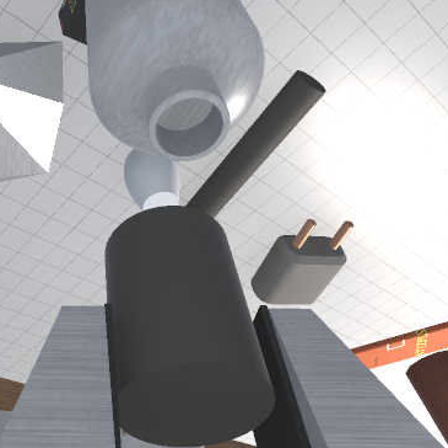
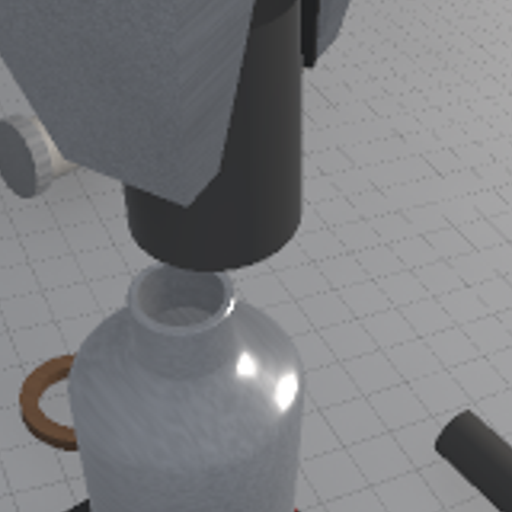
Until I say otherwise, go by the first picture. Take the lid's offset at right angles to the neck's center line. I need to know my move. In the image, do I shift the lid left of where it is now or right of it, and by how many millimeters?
Right of it, 9.1 mm

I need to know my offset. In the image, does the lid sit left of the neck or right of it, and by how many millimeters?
Left of it, 9.1 mm

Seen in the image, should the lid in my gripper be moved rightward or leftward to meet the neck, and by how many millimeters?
Rightward, 9.1 mm

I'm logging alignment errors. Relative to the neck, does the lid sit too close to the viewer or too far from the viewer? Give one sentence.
It sits too far from the viewer.

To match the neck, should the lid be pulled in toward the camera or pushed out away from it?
Pulled in

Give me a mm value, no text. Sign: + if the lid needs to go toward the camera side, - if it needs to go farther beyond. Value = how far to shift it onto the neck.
7.4
